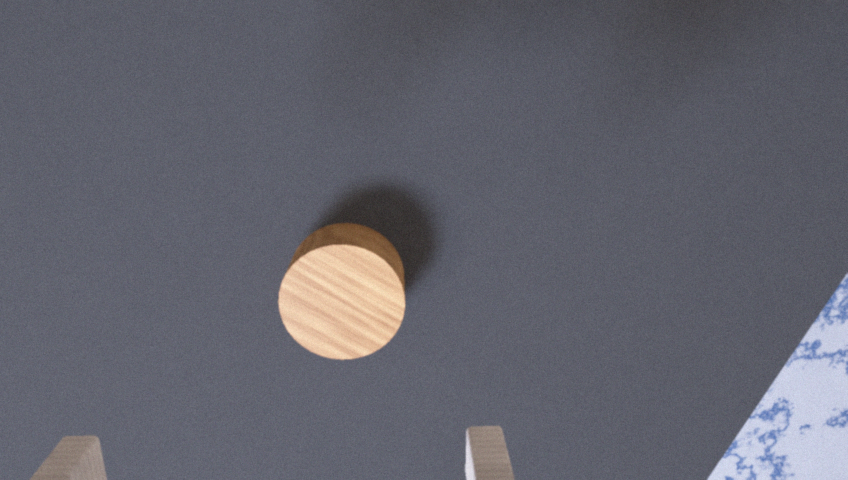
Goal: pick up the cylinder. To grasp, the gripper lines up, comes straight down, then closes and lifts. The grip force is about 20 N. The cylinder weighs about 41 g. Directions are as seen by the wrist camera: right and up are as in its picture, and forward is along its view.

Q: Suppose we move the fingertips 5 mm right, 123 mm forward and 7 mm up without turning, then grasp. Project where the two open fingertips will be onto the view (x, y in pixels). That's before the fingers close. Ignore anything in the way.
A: [245, 354] and [458, 350]

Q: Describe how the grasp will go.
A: It slips out as the fingers close.

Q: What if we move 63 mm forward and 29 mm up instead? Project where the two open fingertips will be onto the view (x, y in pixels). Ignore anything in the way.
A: [187, 323] and [455, 318]

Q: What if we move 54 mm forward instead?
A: [178, 408] and [456, 402]
